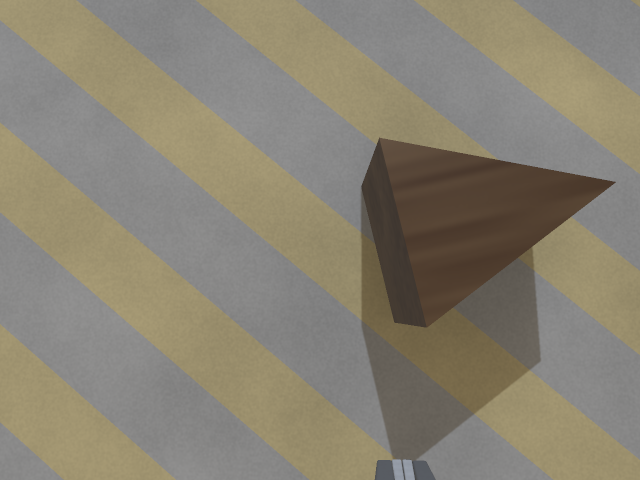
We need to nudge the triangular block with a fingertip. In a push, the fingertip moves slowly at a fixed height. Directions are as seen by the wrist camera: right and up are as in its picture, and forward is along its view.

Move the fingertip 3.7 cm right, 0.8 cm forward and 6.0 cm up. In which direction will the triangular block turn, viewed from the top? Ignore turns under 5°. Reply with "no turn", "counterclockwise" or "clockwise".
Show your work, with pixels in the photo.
The push goes from [399, 473] to [555, 197].
In the photo, it goes mostly up.
The center of mass is at [447, 230]. Projected to the push's height, it's at [439, 235].
The push's line passes right of the center of mass.
Pushing up, right of the center of mass, turns it counterclockwise.
Answer: counterclockwise
